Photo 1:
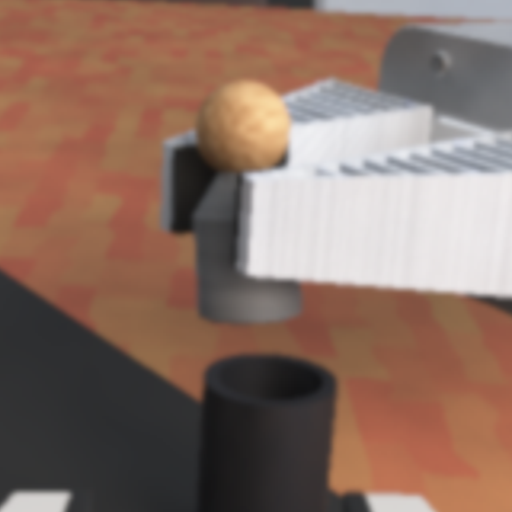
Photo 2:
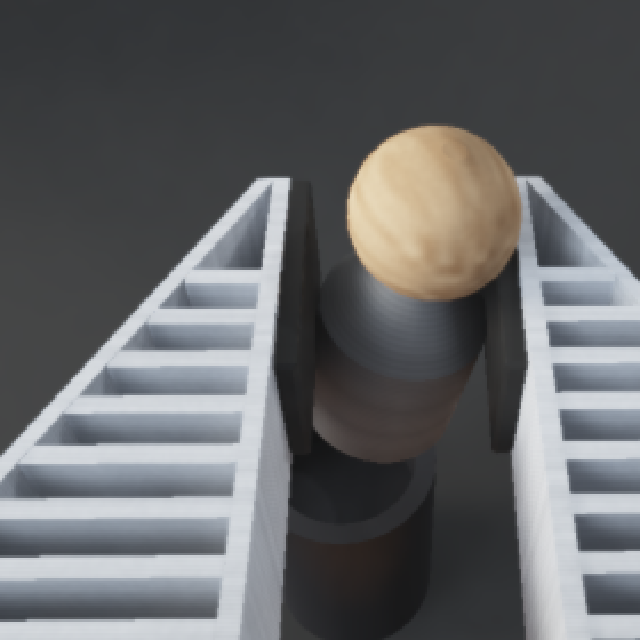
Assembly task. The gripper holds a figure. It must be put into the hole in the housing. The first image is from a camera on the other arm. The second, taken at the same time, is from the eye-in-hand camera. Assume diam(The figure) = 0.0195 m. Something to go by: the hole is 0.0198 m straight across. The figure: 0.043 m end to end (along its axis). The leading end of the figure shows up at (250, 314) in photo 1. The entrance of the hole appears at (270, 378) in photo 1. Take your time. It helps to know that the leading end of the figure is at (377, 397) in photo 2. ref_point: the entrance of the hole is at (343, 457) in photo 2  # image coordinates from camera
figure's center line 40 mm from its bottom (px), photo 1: (241, 97)
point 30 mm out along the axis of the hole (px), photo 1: (282, 224)
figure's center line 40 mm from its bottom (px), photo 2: (447, 173)
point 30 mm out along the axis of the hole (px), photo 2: (329, 323)
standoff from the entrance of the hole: 11 mm
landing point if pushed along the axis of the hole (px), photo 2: (379, 442)
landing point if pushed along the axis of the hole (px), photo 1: (246, 371)

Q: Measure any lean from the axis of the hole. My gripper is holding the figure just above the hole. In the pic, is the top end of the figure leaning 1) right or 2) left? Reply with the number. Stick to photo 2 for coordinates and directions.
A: 1

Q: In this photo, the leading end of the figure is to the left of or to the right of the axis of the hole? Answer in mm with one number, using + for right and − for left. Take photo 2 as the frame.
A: 5

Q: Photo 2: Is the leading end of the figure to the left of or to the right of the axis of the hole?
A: right

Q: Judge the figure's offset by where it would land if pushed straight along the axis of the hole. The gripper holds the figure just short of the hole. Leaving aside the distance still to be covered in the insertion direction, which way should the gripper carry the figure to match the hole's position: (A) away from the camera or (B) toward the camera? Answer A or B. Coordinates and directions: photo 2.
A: B

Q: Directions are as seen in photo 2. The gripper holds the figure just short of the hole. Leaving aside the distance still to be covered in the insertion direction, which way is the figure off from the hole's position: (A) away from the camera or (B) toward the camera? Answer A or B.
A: A

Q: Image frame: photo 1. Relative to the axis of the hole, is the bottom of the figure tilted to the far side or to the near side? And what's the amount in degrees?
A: near side, 9 degrees

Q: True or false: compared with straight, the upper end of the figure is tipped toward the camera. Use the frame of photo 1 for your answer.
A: False

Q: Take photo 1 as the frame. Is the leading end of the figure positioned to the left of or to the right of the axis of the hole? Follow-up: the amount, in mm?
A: left, 5 mm

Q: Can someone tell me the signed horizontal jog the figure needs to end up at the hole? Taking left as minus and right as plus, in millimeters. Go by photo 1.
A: +5 mm
